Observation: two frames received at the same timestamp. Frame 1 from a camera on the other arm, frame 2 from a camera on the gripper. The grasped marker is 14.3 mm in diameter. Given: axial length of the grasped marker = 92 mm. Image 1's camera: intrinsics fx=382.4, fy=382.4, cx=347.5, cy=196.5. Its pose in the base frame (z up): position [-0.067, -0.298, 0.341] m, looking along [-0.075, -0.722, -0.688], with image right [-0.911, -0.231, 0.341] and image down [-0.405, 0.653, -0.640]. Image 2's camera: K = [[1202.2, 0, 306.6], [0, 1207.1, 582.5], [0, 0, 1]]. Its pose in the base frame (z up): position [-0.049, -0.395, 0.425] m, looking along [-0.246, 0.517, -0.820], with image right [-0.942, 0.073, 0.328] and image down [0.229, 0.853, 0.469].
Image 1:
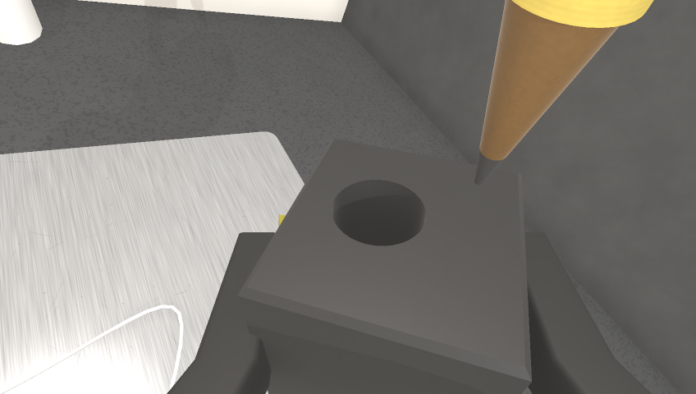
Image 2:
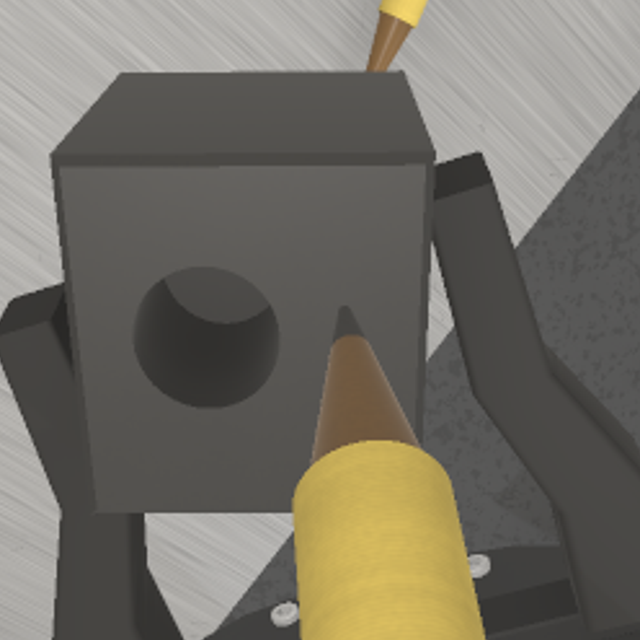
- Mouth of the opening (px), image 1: (378, 209)
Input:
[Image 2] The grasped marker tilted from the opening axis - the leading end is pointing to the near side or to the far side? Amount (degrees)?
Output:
12° to the near side
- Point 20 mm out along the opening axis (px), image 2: (191, 408)
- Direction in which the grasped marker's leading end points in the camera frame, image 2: [-0.05, -0.69, 0.72]
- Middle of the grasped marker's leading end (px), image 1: (478, 181)
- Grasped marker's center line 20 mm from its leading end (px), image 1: (523, 88)
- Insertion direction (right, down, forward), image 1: [-0.02, 0.74, 0.67]
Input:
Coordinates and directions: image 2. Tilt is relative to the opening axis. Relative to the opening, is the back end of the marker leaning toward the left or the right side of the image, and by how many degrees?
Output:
Toward the right side, 5 degrees
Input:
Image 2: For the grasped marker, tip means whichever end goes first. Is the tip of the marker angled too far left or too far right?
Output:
Too far left
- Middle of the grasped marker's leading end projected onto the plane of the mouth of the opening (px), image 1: (469, 208)
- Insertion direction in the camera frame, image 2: [0.01, -0.52, 0.85]
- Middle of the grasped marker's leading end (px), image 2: (344, 311)
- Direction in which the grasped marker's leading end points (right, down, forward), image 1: [-0.01, 0.57, 0.82]
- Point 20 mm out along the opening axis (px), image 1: (388, 111)
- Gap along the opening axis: 6.4 mm
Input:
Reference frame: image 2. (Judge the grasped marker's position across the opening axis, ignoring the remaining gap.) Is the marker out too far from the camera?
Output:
No
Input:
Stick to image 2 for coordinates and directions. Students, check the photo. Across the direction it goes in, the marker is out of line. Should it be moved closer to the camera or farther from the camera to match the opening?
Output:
Farther
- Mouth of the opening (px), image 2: (206, 339)
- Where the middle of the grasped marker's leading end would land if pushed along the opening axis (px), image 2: (343, 292)
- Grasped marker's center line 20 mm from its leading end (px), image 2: (360, 420)
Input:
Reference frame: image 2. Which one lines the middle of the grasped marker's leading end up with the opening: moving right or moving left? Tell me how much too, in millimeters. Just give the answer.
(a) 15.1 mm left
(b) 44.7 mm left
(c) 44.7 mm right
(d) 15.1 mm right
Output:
a
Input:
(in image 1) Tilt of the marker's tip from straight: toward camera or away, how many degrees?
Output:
Away, 12°
